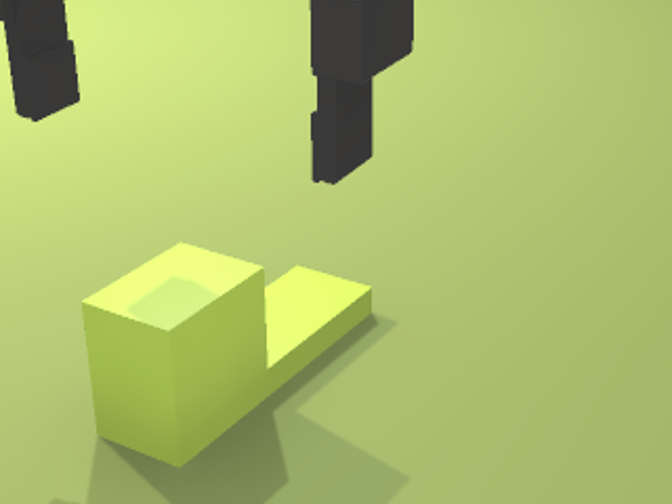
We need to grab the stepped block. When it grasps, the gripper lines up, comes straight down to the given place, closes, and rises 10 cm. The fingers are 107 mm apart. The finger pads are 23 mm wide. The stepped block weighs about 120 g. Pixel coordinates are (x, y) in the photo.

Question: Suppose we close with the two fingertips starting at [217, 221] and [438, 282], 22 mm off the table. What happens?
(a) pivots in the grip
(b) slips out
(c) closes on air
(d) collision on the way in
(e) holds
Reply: c
